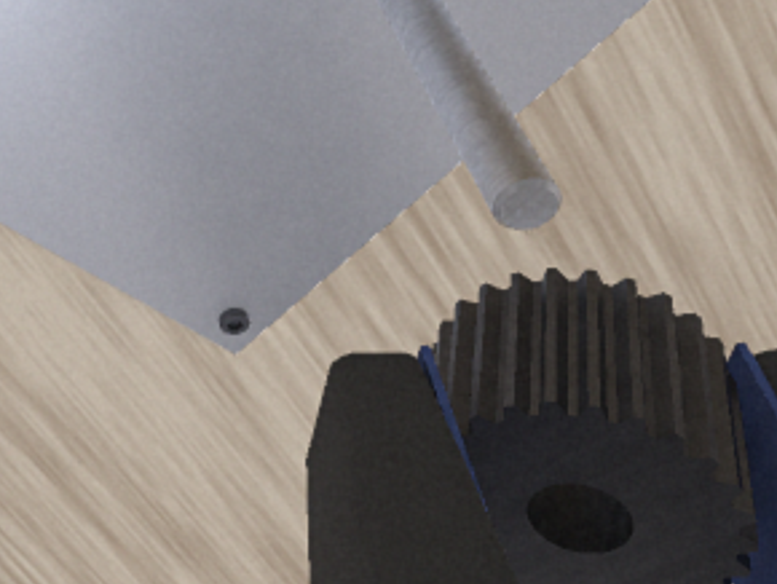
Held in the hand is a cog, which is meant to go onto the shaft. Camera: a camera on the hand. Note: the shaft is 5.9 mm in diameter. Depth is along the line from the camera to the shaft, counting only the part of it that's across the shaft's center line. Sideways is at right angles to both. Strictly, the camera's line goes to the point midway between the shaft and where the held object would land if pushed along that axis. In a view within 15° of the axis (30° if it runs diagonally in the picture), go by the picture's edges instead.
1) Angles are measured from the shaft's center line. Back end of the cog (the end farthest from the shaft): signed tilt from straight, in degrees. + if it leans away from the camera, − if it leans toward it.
-13°
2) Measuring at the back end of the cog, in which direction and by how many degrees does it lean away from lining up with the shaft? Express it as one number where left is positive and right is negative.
+17°
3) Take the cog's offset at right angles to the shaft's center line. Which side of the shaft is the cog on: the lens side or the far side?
the lens side
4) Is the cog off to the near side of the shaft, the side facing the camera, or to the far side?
near
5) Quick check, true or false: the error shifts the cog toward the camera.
True
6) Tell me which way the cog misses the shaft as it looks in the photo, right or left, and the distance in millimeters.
Left, 3.0 millimeters
